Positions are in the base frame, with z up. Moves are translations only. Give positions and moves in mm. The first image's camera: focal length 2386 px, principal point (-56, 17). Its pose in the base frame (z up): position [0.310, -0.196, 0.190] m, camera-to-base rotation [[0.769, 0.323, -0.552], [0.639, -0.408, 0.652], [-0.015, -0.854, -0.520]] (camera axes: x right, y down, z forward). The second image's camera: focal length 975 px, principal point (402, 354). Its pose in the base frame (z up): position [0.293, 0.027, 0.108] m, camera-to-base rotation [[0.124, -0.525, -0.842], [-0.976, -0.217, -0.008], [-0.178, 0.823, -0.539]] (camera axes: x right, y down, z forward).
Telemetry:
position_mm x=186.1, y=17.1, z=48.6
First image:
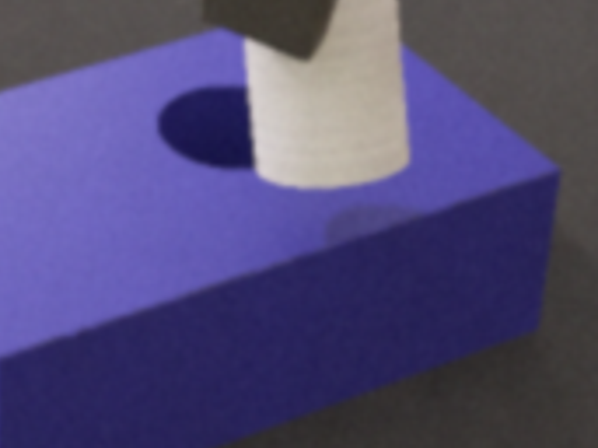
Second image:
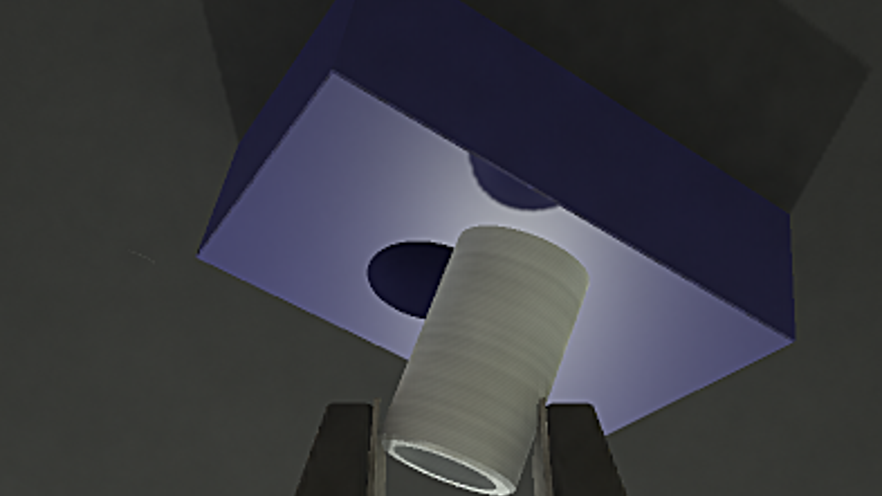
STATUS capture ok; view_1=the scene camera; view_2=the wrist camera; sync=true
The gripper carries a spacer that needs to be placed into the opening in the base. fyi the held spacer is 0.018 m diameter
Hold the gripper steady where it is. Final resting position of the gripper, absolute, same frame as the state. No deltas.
x=186.1, y=17.1, z=48.6
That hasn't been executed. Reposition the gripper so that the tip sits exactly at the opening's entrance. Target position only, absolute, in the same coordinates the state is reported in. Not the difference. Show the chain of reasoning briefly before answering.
Now at x=186.1, y=17.1, z=48.6
Move by x=-21.1, y=10.9, z=-9.3
x: 186.1 - 21.1 = 165.0
y: 17.1 + 10.9 = 28.0
z: 48.6 - 9.3 = 39.3
=> x=165.0, y=28.0, z=39.3
